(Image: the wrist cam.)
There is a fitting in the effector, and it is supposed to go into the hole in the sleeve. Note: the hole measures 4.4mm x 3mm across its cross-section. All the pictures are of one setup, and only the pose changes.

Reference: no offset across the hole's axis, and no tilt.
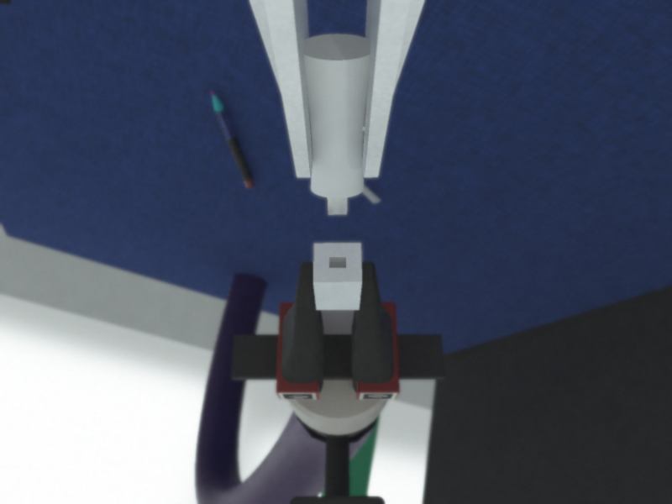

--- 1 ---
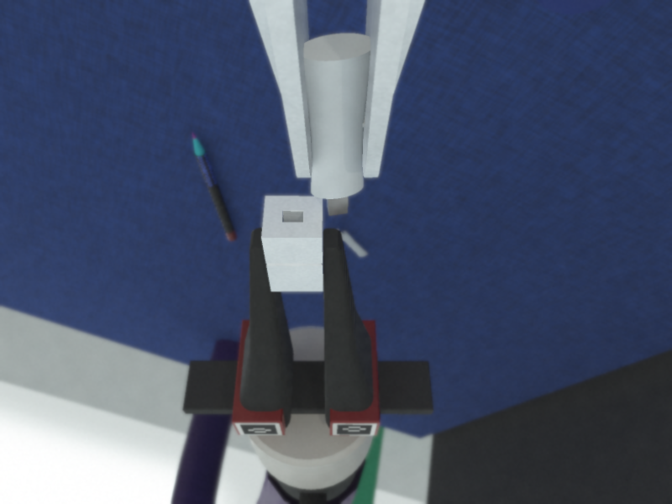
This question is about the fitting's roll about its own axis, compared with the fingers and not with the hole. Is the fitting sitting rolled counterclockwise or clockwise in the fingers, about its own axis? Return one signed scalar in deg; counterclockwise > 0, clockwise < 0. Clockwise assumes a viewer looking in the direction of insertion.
9.3
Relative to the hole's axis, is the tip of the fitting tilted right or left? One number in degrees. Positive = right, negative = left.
1.2
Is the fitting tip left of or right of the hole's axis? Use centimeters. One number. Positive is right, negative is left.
0.96
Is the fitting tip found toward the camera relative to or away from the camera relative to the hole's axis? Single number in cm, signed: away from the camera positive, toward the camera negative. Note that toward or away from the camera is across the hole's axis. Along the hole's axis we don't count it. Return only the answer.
0.11
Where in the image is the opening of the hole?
[292, 216]
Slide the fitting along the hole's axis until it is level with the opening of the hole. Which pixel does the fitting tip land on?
[337, 210]

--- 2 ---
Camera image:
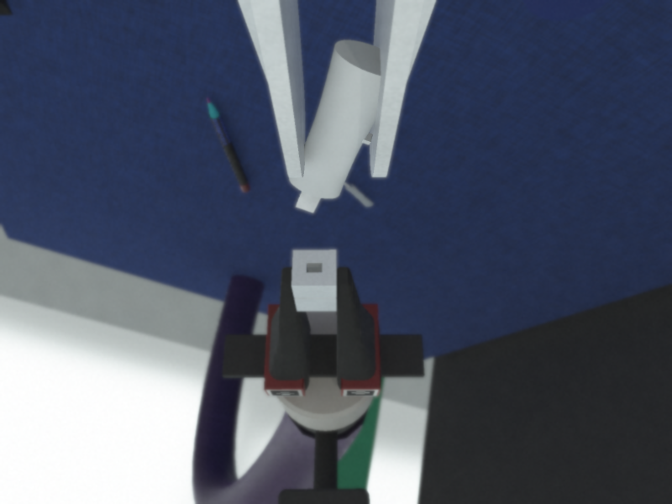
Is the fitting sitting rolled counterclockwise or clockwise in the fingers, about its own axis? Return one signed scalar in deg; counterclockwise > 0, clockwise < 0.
-13.7
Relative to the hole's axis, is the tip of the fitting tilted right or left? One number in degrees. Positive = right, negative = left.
-14.0
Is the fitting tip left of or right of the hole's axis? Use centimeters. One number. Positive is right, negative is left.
-0.04
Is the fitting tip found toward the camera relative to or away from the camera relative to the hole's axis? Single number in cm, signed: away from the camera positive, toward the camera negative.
-0.30
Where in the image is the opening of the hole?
[314, 267]
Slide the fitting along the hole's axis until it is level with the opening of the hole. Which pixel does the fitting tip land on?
[313, 277]

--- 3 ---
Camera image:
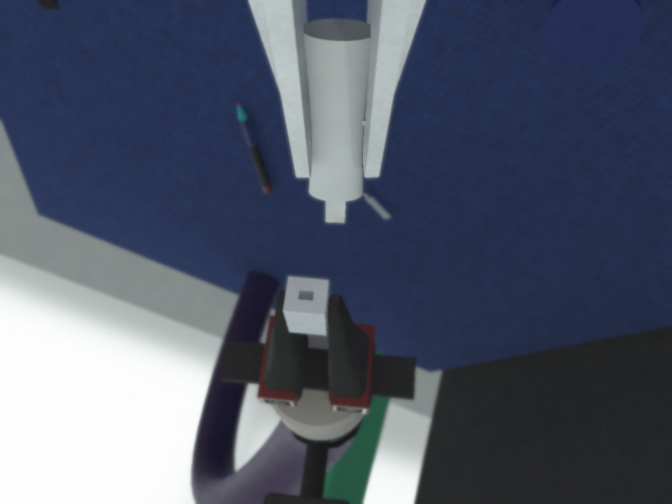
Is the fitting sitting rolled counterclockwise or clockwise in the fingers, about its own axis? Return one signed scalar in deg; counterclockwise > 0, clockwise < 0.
-2.0
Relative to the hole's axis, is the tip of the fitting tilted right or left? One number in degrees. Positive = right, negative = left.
-1.5
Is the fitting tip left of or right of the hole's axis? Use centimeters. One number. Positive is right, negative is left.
0.88
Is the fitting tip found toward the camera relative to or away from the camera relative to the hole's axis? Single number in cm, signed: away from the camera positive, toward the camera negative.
-0.26
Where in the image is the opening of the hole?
[306, 295]
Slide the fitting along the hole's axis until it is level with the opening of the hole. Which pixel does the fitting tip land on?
[336, 300]

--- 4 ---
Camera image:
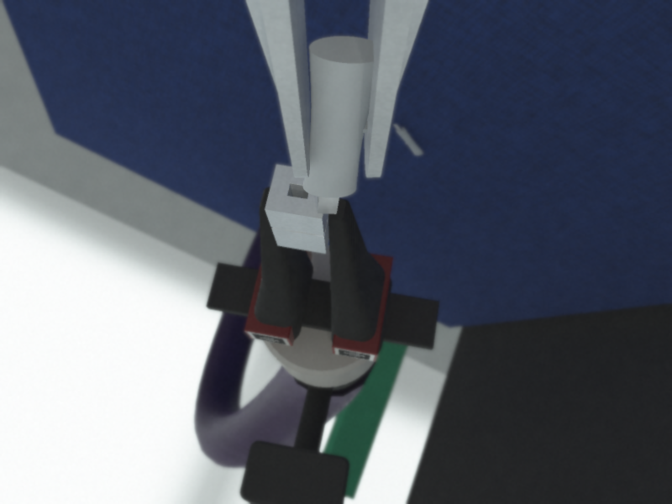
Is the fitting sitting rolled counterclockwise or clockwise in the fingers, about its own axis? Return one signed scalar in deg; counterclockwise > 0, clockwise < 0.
0.2
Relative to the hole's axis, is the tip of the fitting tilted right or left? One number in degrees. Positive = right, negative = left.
-6.2
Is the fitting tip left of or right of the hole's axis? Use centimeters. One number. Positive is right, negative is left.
0.55
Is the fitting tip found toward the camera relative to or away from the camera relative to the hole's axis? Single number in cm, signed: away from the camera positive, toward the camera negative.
-0.53
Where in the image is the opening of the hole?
[298, 190]
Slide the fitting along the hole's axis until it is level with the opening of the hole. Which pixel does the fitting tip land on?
[327, 209]

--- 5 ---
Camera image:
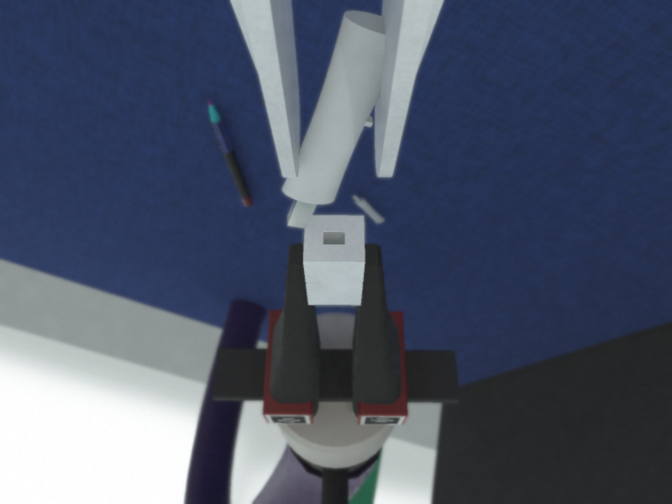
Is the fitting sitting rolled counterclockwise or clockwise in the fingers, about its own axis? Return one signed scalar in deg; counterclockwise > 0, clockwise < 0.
3.2
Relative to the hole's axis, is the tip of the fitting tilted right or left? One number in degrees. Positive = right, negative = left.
-19.0
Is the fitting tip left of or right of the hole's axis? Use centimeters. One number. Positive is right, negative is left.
-0.76
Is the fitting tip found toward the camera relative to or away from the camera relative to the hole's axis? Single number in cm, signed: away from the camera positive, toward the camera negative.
0.33
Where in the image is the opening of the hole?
[334, 237]
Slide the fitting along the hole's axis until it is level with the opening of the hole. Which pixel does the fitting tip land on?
[297, 226]

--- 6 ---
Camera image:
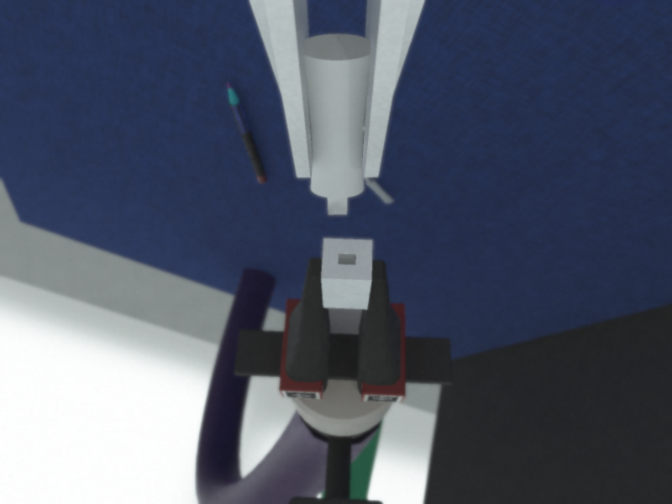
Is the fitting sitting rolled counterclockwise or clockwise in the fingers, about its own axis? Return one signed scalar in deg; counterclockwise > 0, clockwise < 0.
0.0
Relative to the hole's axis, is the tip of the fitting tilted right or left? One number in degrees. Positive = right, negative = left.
0.0
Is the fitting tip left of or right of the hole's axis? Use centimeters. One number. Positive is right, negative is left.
-0.25
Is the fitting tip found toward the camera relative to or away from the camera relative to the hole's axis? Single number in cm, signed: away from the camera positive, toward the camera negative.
0.10
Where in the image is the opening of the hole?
[347, 258]
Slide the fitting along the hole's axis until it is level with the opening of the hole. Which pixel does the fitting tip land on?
[337, 254]

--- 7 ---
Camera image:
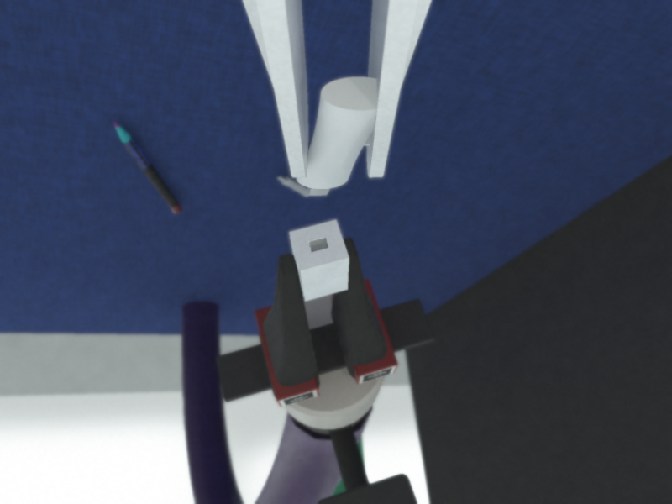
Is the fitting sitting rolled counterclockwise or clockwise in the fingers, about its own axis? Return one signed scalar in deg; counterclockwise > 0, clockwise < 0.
4.5
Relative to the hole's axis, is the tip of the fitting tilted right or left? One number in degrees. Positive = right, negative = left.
-8.3
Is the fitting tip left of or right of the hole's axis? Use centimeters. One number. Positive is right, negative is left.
0.05
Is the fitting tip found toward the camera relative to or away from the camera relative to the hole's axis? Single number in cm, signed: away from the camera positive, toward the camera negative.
0.28
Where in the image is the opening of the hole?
[318, 244]
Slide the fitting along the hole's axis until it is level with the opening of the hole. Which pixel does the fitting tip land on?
[319, 234]
